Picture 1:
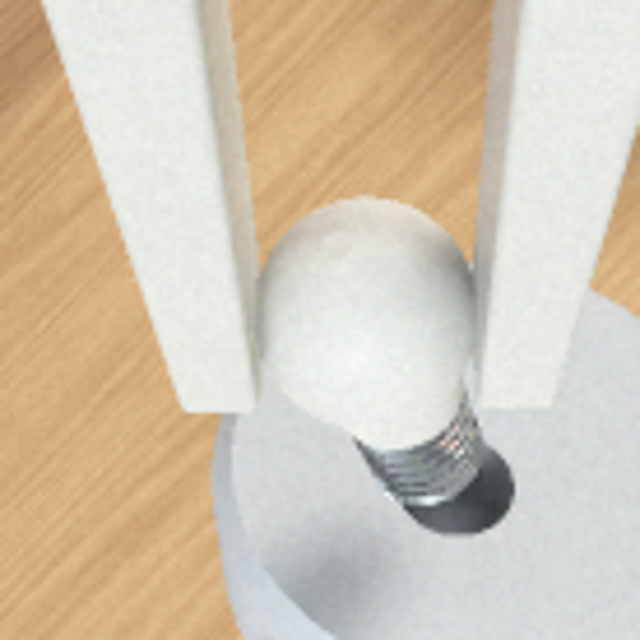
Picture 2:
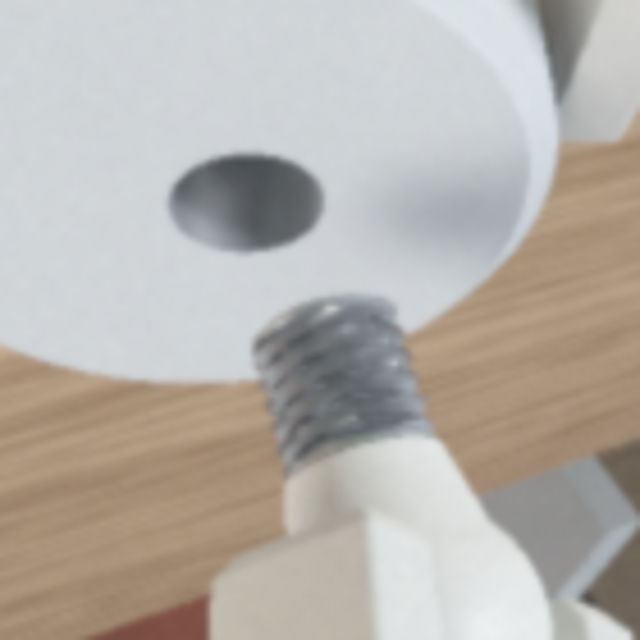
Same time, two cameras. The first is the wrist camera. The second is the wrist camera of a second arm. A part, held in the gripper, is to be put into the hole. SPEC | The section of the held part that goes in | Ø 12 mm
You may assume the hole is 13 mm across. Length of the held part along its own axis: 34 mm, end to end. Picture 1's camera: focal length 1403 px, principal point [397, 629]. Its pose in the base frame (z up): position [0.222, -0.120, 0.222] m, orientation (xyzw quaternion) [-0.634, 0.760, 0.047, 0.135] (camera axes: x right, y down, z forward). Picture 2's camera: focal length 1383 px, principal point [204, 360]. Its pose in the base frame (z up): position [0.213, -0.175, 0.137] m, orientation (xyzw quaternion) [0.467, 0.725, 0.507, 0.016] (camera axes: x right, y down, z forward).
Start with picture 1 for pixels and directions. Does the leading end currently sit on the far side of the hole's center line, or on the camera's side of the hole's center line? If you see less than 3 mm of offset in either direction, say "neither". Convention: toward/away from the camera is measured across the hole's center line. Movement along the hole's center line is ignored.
Camera's side

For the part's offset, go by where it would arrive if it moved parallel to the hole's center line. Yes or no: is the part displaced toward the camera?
Yes

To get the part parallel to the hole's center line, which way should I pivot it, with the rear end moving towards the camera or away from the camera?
Away

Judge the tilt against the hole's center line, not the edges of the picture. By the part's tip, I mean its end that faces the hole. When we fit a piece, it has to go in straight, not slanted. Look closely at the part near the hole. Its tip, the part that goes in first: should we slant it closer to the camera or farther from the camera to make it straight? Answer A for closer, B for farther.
A

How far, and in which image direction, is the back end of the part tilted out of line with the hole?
15° to the left

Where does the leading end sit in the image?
[427, 455]

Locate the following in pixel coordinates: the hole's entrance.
[455, 485]

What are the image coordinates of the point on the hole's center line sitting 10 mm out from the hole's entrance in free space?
[463, 433]

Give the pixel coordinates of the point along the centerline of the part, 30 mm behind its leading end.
[350, 276]

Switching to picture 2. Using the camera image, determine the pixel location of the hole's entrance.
[246, 205]

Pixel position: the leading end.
[321, 326]

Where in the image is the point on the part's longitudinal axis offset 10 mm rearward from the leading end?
[356, 444]

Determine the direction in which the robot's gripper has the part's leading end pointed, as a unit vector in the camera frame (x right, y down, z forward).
[-0.23, -0.90, 0.38]

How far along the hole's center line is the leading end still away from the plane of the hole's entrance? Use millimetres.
12.0 mm

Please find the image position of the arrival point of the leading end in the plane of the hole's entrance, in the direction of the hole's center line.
[315, 205]

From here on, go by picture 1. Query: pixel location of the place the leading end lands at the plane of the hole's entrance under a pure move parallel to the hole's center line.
[420, 516]

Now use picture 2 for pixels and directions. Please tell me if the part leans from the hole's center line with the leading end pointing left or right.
Left
